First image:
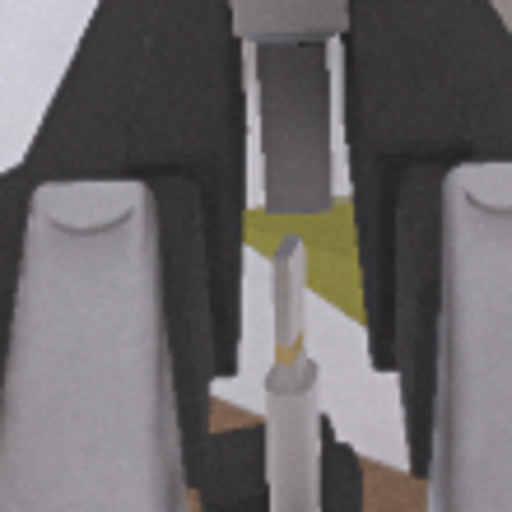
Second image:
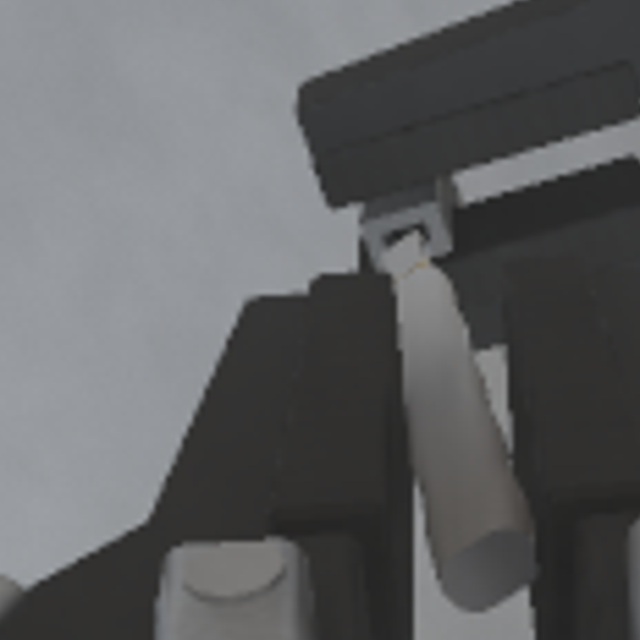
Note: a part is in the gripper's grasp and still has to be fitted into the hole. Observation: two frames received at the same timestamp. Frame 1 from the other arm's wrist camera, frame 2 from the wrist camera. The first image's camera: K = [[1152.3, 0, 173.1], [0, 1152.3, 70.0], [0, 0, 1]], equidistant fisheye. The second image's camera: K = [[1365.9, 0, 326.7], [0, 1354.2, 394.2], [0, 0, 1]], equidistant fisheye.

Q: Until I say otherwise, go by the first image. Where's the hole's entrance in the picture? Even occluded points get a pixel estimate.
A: (298, 186)
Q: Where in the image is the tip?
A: (287, 246)
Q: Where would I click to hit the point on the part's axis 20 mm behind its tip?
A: (292, 414)
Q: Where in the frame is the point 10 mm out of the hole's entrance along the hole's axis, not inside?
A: (301, 275)
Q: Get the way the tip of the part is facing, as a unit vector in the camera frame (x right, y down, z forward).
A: [-0.08, -0.92, -0.38]
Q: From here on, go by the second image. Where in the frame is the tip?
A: (402, 248)
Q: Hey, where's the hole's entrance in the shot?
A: (406, 237)
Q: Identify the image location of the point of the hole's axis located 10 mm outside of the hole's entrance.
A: (406, 271)
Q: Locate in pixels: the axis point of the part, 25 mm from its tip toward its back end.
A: (428, 339)
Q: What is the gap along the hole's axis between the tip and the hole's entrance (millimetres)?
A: 6.5
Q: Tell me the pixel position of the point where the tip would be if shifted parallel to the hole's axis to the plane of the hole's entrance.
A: (403, 227)
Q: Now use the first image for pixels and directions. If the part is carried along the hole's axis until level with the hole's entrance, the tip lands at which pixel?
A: (284, 187)
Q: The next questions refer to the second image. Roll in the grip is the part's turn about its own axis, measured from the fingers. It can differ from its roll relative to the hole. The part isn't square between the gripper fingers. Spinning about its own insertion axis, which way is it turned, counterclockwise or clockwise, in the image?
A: counterclockwise
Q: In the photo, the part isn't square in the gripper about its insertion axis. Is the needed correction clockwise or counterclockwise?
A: Clockwise
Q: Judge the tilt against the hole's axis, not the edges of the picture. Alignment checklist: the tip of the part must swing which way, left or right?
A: right
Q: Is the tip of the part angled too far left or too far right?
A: Too far left
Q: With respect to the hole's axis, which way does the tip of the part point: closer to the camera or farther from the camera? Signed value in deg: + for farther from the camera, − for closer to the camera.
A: +2
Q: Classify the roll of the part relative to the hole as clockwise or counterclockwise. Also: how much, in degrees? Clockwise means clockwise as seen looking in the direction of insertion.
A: Can't tell exactly from this view: somewhere between 10° clockwise and 22° counterclockwise. A closer look or another angle would help.
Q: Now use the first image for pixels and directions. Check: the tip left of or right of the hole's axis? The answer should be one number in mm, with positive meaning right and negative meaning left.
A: -1.2
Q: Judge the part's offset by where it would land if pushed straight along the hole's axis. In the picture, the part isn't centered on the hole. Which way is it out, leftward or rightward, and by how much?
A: Leftward, 1.2 mm
